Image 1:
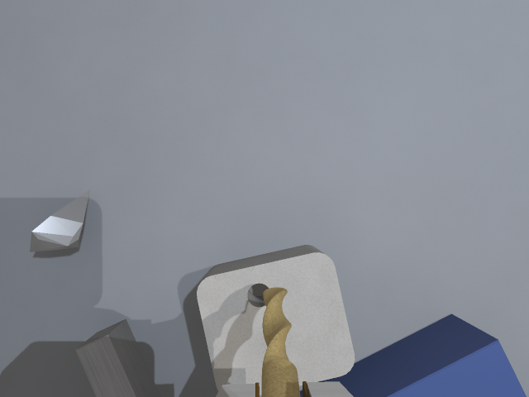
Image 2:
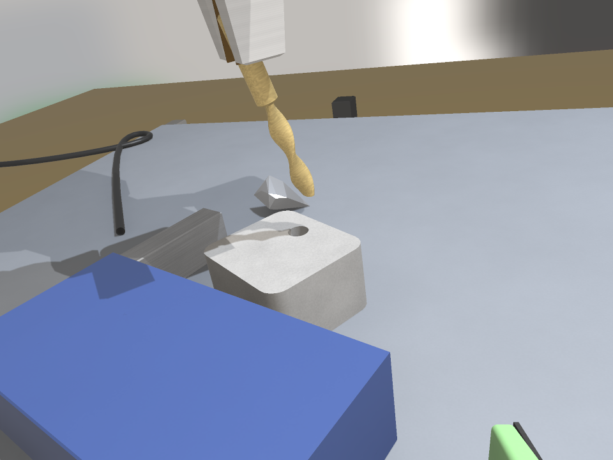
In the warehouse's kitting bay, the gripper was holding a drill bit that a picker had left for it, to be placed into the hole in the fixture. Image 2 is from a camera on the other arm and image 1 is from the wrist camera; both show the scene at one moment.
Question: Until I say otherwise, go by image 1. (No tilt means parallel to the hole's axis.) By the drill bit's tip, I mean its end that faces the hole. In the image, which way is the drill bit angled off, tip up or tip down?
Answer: Tip up
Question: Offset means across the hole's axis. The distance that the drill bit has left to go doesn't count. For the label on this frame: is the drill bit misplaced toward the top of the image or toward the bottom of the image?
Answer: Top
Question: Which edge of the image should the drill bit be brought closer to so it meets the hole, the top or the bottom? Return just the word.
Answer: bottom
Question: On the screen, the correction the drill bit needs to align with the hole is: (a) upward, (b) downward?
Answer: (b) downward
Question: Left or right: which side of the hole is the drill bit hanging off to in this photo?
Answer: right
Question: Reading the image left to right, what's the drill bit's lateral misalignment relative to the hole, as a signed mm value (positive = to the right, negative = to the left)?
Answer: +5.7 mm
